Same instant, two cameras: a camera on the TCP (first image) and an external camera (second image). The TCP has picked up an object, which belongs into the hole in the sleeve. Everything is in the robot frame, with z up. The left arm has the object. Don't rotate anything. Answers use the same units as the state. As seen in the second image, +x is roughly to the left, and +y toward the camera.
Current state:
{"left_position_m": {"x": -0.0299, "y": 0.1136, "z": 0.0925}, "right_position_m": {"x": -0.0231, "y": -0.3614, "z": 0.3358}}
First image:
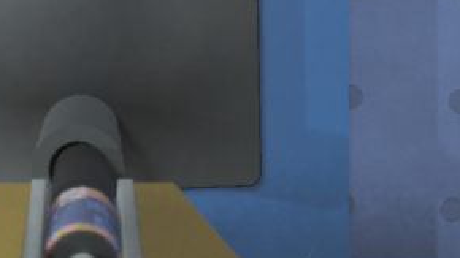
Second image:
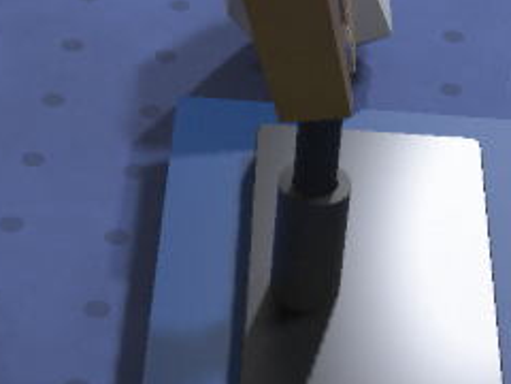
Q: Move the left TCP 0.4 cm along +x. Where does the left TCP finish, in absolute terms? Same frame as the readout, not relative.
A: {"x": -0.0259, "y": 0.1136, "z": 0.0925}
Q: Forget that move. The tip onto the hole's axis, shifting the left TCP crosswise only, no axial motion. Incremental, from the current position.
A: {"x": -0.0001, "y": -0.0009, "z": 0.0000}
